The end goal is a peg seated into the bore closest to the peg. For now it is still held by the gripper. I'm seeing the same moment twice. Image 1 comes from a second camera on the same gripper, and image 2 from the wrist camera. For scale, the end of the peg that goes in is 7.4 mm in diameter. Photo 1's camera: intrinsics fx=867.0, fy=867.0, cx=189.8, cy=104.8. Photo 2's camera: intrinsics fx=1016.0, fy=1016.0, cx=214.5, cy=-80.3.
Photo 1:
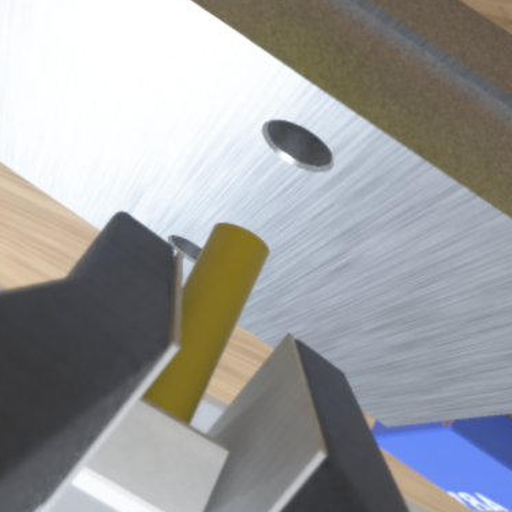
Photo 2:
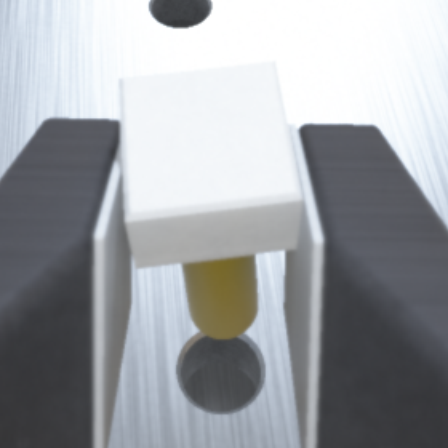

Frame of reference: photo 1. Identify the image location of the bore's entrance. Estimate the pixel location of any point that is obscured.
(297,146)
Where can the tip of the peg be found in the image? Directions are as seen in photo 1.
(241,240)
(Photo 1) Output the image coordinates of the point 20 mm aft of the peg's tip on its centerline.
(165,394)
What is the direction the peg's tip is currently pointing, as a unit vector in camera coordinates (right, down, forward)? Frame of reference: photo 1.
[0.43, -0.75, 0.49]
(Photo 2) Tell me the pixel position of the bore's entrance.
(220,369)
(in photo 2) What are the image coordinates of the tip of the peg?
(223,304)
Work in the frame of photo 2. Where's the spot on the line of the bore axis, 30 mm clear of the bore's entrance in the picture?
(227,219)
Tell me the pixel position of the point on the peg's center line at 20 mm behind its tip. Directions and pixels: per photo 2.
(212,205)
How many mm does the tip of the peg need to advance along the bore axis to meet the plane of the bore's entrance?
15.0 mm
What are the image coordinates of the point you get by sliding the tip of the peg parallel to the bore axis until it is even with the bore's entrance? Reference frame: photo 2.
(220,372)
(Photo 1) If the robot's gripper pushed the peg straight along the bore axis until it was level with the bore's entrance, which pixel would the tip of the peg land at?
(298,145)
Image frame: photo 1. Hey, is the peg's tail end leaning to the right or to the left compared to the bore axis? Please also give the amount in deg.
5° right
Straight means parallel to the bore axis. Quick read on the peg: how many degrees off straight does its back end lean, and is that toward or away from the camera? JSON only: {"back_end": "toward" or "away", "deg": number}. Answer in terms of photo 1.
{"back_end": "toward", "deg": 3}
